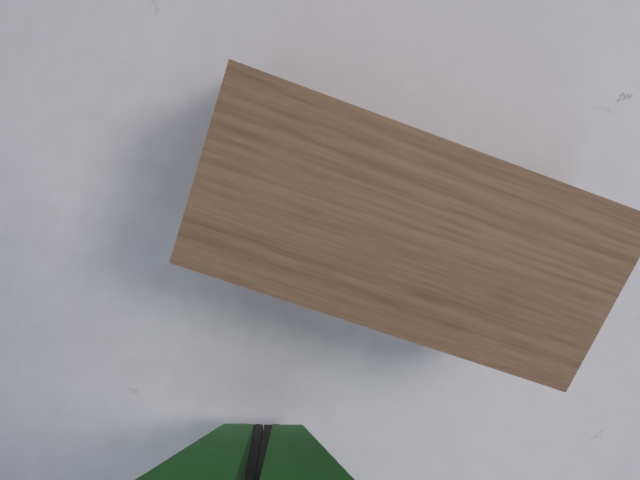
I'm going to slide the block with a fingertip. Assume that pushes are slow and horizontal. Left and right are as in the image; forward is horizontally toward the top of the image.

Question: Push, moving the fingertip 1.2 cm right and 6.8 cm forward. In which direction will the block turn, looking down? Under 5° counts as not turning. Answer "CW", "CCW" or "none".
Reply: CW
